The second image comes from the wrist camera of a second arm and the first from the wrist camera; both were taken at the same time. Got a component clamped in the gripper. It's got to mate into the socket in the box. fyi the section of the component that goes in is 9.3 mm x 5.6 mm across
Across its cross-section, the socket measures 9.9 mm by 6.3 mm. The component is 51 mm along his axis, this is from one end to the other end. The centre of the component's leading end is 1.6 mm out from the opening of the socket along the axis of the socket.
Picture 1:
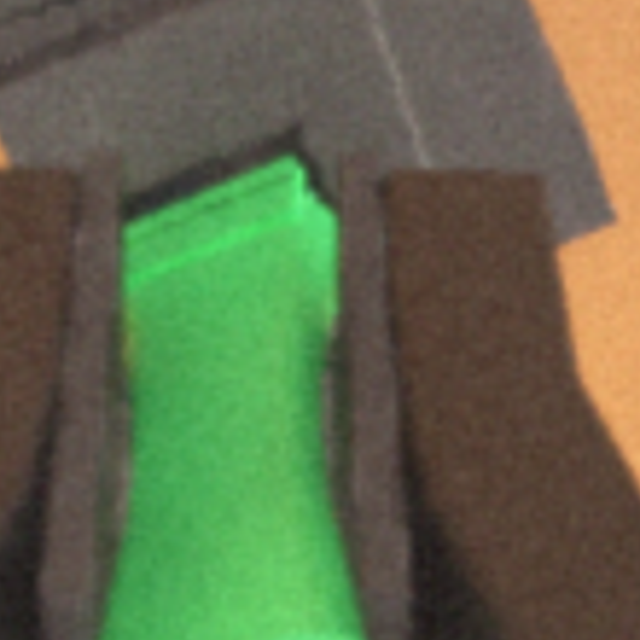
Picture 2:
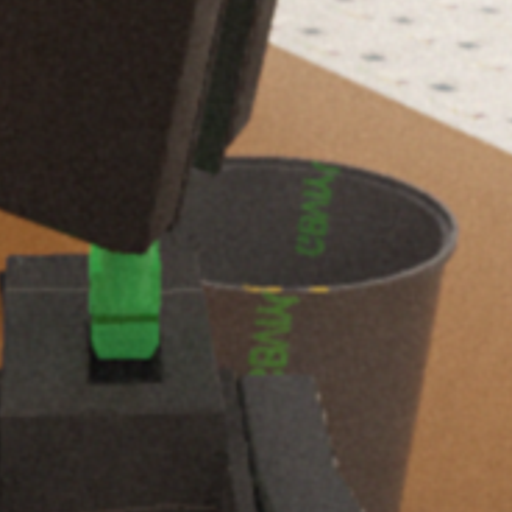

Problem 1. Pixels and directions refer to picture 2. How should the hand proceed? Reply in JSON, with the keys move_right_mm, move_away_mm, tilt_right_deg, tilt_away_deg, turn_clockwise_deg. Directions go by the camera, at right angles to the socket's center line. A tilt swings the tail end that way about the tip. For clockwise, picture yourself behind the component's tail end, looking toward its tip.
{"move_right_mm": 0.1, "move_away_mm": 0.0, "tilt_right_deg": -1, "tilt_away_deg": 0, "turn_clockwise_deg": 0}
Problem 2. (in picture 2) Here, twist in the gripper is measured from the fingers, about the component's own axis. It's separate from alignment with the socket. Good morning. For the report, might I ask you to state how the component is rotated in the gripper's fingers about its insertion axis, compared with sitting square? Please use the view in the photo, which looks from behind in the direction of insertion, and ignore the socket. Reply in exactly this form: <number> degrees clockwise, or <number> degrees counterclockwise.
24 degrees counterclockwise
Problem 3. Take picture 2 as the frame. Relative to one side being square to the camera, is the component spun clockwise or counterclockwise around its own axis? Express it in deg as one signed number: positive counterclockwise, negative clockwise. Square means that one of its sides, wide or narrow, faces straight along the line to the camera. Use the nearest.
3
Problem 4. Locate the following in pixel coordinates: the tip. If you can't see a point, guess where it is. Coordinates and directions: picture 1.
(229,228)
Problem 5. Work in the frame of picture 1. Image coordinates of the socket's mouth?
(230,219)
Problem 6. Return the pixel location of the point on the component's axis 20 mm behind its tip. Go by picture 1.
(227,384)
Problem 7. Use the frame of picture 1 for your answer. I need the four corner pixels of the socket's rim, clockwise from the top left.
(116,203), (295,127), (344,236), (166,311)
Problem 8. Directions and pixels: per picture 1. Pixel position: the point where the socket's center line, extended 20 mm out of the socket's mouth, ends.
(228,368)
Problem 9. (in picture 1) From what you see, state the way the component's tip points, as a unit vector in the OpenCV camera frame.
[0.00, -0.17, 0.99]
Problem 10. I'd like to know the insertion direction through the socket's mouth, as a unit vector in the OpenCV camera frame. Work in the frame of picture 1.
[0.00, -0.16, 0.99]
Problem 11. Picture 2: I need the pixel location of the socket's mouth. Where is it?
(123,350)
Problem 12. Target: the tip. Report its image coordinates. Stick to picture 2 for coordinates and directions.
(122,334)
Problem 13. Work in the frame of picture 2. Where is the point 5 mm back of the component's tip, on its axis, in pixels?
(123,286)
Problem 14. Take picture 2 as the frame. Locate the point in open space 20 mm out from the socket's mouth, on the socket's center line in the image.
(125,147)
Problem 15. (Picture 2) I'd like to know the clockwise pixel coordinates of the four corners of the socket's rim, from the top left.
(86,321), (154,320), (162,381), (89,382)
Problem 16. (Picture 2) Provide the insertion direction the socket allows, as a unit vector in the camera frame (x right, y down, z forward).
[0.00, 0.91, 0.41]
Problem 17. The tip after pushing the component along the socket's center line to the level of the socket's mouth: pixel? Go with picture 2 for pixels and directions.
(122,350)
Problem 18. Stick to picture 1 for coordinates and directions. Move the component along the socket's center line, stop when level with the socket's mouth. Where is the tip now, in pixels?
(229,218)
